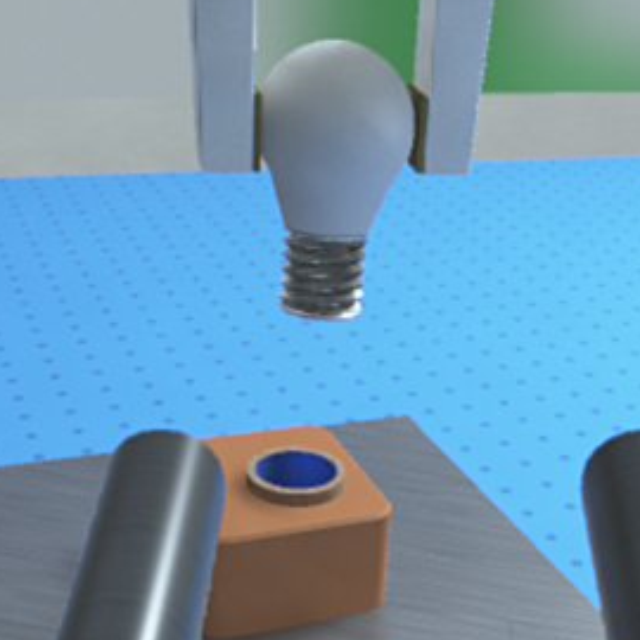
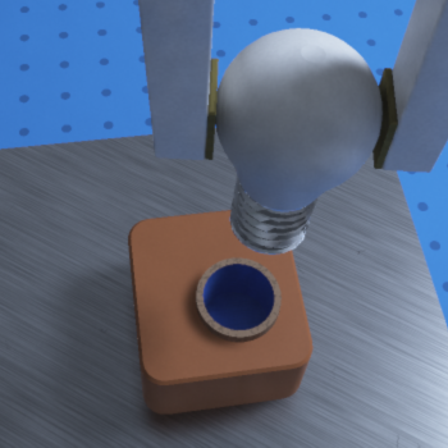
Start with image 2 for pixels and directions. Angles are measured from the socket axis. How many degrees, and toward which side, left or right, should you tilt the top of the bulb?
3 degrees, left
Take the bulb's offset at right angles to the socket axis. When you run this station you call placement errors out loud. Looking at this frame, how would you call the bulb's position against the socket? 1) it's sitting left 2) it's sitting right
2
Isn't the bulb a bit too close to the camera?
No
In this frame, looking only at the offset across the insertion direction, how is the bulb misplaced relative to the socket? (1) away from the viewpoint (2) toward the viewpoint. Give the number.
1
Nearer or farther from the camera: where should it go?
nearer
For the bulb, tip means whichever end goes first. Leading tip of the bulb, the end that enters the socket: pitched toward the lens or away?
Toward the lens
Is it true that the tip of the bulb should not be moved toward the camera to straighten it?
Yes
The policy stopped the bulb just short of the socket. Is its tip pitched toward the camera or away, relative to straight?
Its tip is pitched toward the camera.
